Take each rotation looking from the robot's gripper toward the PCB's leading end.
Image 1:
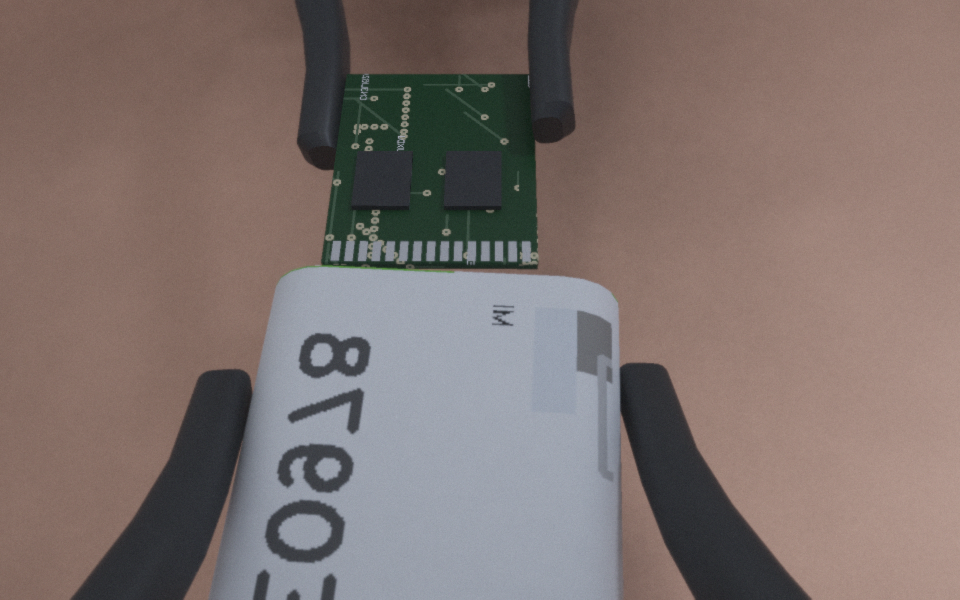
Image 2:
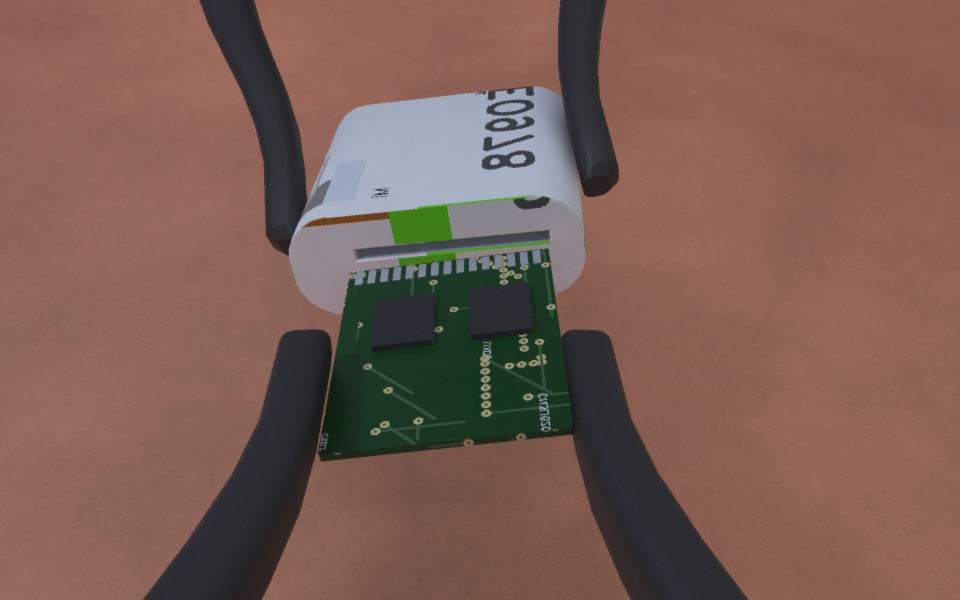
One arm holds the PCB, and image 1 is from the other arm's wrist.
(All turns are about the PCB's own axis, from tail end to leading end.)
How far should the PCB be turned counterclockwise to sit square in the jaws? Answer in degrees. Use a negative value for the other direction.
-9

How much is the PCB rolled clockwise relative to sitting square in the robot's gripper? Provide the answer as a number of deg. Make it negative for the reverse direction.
-9

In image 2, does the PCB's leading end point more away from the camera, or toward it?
away
